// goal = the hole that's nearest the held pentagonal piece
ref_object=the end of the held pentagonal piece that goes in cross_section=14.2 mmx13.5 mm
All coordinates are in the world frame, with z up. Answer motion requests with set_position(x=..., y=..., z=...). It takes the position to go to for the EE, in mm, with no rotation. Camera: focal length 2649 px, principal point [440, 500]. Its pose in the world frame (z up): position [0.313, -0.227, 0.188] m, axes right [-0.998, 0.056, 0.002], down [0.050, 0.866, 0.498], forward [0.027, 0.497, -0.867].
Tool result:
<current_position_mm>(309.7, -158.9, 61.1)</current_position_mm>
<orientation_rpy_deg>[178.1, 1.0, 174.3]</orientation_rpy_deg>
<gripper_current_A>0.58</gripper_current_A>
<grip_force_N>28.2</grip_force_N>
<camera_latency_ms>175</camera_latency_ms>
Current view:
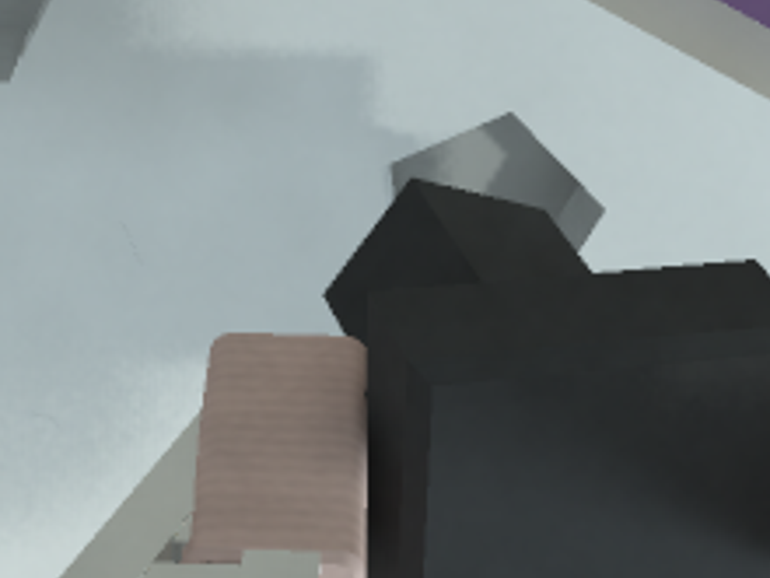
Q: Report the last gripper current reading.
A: 0.58 A
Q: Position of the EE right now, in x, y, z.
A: (309.7, -158.9, 61.1)
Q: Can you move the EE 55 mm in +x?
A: set_position(x=364.7, y=-158.9, z=61.1)
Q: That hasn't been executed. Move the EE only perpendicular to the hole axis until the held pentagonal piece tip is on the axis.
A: set_position(x=307.1, y=-156.9, z=61.1)
